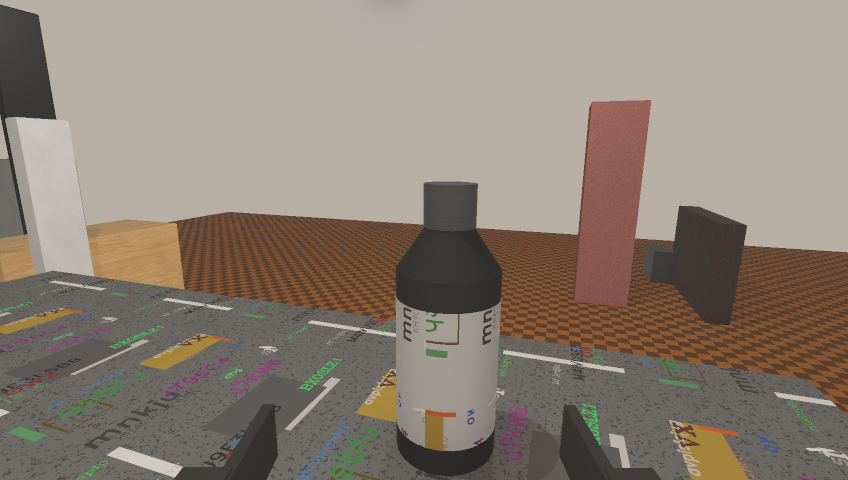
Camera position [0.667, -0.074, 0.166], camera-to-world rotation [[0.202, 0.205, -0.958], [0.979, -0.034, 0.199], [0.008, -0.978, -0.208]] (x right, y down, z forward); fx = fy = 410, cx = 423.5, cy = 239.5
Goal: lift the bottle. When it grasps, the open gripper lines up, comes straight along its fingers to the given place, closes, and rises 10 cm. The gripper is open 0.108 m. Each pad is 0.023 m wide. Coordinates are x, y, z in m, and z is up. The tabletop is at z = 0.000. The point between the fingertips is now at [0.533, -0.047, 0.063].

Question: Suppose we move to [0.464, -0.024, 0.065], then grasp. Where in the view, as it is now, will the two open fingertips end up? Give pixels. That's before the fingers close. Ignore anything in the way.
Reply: [338, 339] and [534, 340]

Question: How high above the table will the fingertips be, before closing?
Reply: 0.065 m

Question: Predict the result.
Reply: It's held firmly, and lifts cleanly.

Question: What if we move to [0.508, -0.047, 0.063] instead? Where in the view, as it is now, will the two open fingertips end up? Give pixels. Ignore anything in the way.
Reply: [284, 393] and [531, 394]

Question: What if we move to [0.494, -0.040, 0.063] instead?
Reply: [305, 373] and [533, 374]

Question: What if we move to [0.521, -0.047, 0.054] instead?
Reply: [282, 430] and [544, 431]

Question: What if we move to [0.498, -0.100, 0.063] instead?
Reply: [161, 392] and [409, 393]
